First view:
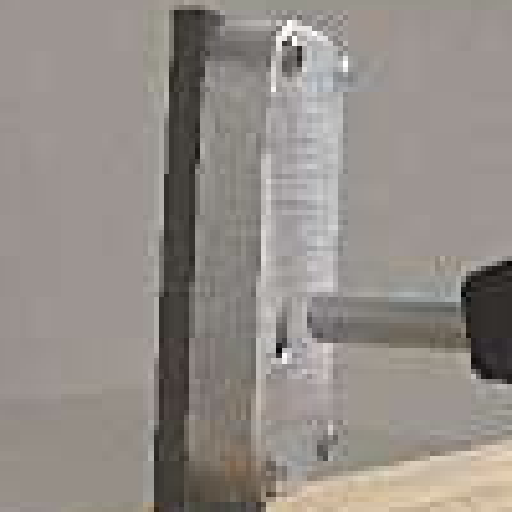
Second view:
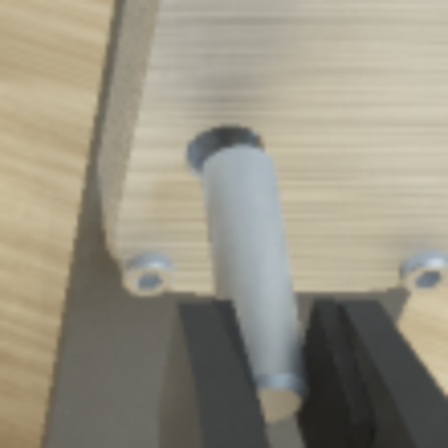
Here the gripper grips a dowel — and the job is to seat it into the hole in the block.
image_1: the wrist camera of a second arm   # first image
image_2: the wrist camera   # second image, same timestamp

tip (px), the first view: (313, 315)
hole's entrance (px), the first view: (283, 334)
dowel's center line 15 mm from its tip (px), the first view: (417, 321)
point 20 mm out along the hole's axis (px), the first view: (422, 343)
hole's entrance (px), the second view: (223, 154)
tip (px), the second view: (236, 164)
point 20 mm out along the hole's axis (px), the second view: (251, 306)
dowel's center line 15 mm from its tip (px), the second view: (252, 280)
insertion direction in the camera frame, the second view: [-0.02, -0.81, 0.58]
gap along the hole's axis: 4.2 mm
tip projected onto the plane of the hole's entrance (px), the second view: (230, 134)
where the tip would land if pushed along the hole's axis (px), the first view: (285, 313)
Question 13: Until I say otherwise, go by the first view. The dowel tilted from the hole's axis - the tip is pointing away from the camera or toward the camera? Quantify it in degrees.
2° away
